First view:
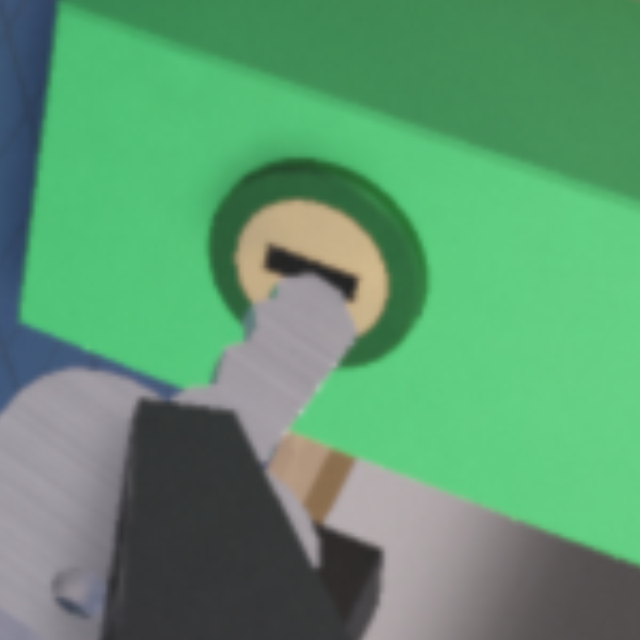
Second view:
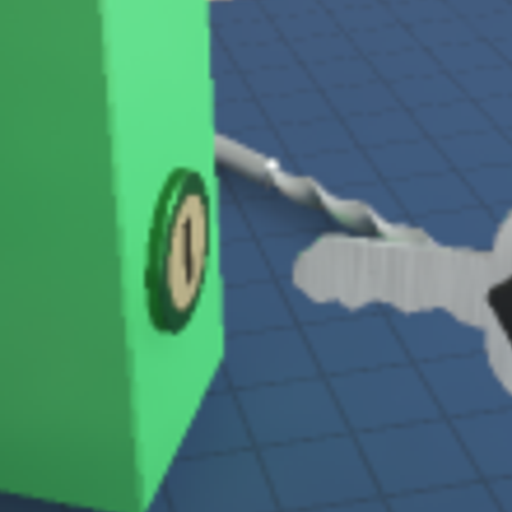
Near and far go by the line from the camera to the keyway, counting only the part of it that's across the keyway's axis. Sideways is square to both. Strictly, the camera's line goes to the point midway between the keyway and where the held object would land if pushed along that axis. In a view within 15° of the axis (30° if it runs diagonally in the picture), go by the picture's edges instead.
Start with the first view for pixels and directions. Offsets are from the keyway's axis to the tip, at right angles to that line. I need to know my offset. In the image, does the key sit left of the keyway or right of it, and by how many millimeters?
Right of it, 1.8 mm
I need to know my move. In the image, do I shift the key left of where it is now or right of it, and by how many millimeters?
Left of it, 1.8 mm
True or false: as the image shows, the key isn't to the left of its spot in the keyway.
True
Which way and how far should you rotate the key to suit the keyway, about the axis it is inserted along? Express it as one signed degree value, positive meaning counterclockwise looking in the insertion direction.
+16°
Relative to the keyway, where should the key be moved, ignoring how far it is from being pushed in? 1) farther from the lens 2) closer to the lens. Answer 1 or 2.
1
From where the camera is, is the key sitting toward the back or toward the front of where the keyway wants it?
front
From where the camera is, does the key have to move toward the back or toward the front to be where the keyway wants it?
back
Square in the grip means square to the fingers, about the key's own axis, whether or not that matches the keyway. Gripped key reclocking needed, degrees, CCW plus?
+9°
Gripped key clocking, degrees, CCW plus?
-9°
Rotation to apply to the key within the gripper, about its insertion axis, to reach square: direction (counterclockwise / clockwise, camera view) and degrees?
counterclockwise, 9°
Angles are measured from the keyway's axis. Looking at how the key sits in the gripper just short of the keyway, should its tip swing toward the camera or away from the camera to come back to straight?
Its tip should swing 2° away from the camera.
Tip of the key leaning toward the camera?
Yes
